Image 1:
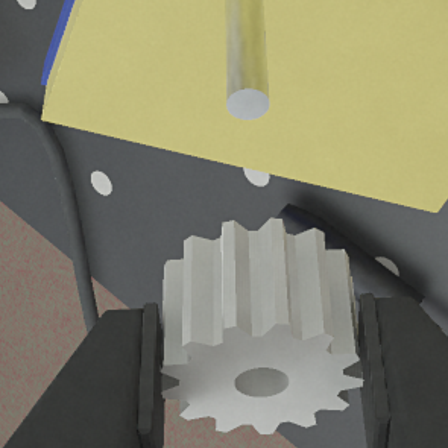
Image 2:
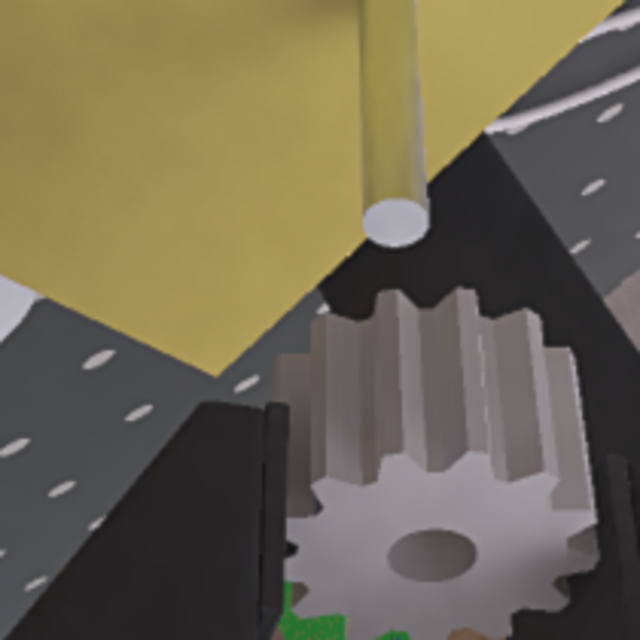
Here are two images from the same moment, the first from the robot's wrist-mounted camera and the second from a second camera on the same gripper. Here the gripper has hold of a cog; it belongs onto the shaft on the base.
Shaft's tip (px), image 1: (248, 104)
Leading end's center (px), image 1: (257, 278)
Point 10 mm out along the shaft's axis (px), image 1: (250, 159)
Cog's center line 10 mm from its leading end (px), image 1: (260, 348)
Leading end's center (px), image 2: (423, 393)
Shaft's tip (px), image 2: (395, 222)
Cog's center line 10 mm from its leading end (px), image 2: (429, 503)
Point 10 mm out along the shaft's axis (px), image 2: (399, 307)
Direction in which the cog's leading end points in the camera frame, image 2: [-0.05, -0.66, 0.75]
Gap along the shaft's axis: 0.024 m
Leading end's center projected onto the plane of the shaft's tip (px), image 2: (412, 172)
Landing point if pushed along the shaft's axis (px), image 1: (251, 136)

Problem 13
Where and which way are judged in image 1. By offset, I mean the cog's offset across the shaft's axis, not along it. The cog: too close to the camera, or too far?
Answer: Too far
